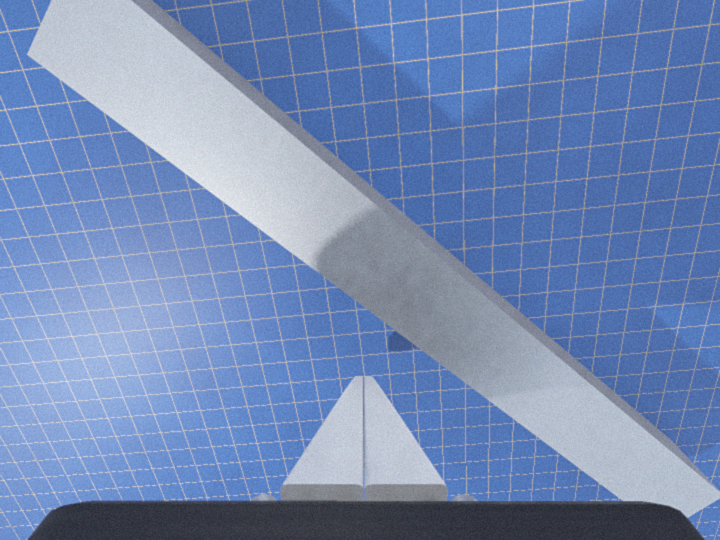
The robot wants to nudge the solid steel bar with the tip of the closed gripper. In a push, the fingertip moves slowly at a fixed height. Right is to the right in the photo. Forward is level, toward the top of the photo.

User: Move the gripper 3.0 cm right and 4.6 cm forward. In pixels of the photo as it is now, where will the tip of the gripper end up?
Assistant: (478, 238)

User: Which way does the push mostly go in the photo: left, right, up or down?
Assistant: up

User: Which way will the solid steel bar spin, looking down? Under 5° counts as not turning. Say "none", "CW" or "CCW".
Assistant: CW
